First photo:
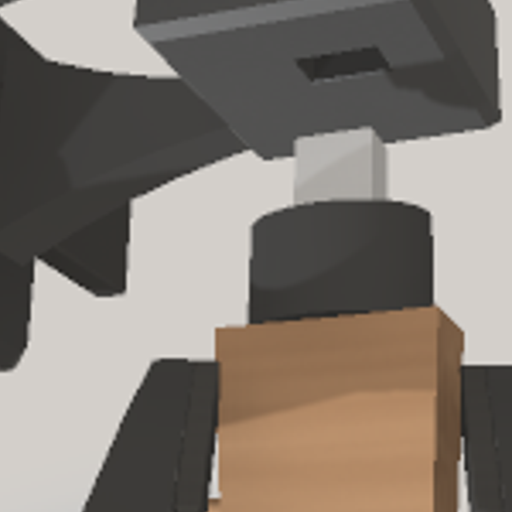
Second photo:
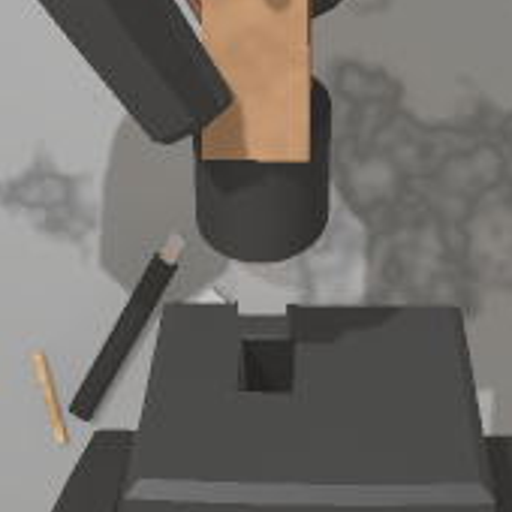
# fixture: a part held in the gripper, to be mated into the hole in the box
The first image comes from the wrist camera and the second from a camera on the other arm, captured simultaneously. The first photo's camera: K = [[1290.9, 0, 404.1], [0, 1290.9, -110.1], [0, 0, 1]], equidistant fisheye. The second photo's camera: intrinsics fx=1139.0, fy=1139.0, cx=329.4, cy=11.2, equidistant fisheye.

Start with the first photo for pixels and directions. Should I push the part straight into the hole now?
Yes. It's lined up and straight, so guide it straight in.

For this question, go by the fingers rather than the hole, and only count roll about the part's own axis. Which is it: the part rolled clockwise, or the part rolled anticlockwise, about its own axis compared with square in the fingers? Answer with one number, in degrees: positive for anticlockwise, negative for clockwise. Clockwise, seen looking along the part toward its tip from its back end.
21
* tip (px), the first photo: [341, 141]
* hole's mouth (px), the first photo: [344, 65]
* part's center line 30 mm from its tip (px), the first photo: [339, 432]
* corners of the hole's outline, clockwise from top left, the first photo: [295, 60], [375, 47], [391, 70], [313, 82]
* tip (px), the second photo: [263, 291]
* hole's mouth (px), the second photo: [267, 363]
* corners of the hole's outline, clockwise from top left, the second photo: [243, 336], [293, 338], [291, 391], [238, 390]
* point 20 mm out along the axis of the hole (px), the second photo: [265, 191]
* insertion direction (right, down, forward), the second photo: [-0.02, 0.94, 0.35]
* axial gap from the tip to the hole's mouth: 8.9 mm
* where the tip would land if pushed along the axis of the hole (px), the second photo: [264, 363]
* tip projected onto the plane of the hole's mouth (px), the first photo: [342, 64]
